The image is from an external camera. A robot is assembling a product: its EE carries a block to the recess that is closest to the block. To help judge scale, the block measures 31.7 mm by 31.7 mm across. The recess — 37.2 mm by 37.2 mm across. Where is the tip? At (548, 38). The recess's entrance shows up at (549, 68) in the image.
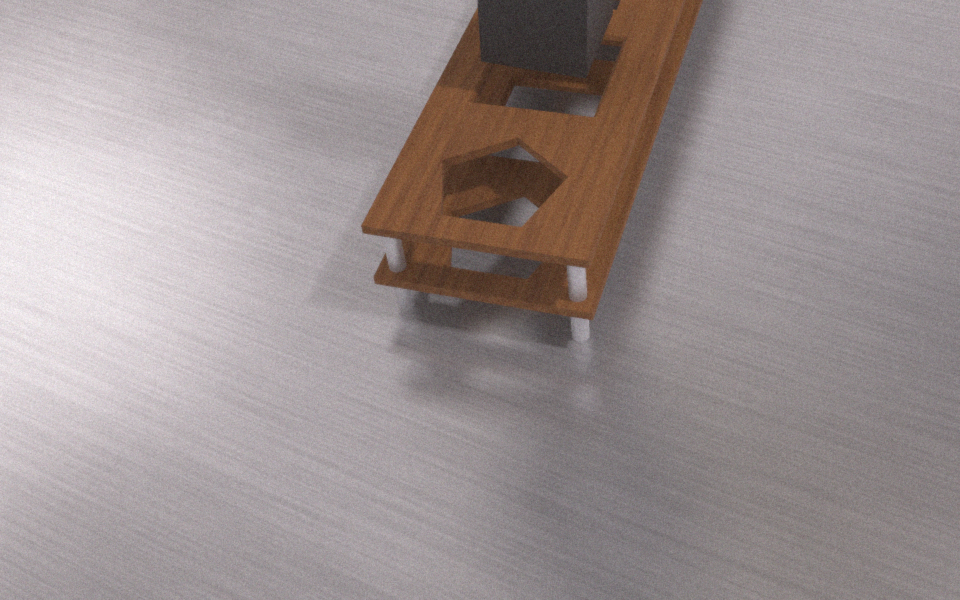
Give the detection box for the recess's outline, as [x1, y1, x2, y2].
[472, 26, 623, 114]
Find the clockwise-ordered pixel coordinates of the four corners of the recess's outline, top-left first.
(508, 26), (623, 38), (593, 114), (472, 100)
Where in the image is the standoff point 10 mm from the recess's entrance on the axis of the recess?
(546, 41)
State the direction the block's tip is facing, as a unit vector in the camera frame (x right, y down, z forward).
[0.05, 0.67, 0.74]
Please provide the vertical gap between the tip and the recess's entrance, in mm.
10.3
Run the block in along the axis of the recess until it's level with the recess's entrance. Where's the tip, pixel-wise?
(550, 66)
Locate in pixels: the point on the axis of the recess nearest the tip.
(546, 40)
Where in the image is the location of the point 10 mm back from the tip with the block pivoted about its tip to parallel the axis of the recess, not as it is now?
(545, 10)
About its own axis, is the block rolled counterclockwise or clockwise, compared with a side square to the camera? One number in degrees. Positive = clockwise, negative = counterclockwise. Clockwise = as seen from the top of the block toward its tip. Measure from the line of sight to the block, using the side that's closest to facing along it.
16
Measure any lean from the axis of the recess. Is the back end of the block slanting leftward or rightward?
It slants rightward.
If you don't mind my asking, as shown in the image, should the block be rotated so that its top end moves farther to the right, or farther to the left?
Its top end should move 3° farther to the left.
